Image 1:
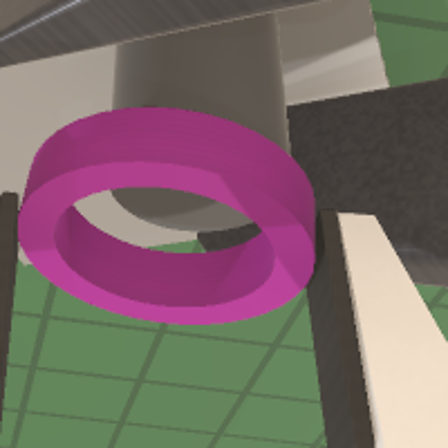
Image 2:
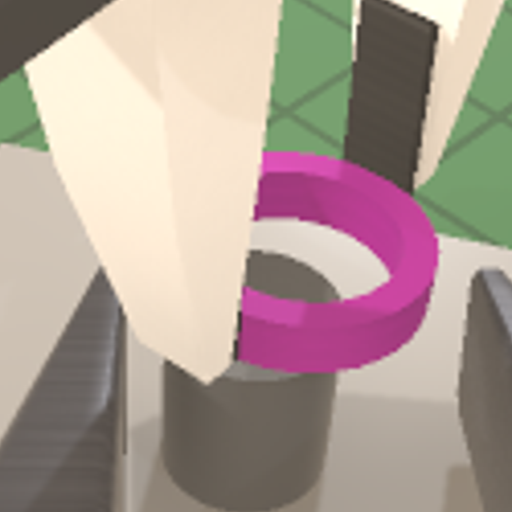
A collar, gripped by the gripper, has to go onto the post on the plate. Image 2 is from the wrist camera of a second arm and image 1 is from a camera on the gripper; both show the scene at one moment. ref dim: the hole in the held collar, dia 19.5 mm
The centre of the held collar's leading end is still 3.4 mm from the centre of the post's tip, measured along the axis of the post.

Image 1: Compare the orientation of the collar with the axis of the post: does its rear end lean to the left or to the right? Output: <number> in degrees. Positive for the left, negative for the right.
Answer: 6
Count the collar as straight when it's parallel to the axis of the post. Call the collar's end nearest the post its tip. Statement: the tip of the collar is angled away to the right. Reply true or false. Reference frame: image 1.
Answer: true
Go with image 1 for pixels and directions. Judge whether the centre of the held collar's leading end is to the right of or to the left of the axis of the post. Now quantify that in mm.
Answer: 2.7 mm left
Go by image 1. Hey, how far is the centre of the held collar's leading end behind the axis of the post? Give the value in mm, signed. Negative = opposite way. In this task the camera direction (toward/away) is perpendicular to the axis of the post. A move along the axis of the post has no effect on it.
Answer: -2.4
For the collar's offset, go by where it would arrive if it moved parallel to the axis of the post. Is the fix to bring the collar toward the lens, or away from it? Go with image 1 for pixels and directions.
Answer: Away from the lens, 2.4 mm.
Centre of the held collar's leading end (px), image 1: (170, 196)
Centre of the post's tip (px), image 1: (199, 181)
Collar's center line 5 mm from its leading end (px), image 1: (164, 243)
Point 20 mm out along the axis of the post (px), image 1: (202, 384)
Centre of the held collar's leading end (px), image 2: (293, 282)
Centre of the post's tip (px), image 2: (255, 313)
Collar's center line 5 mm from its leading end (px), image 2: (299, 241)
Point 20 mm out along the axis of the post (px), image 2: (268, 155)
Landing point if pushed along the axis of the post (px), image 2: (290, 306)
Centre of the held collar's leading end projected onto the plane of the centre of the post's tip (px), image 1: (170, 166)
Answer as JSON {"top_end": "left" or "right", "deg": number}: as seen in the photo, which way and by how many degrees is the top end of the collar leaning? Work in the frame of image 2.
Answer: {"top_end": "right", "deg": 2}
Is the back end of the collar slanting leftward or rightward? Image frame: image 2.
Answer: It slants rightward.
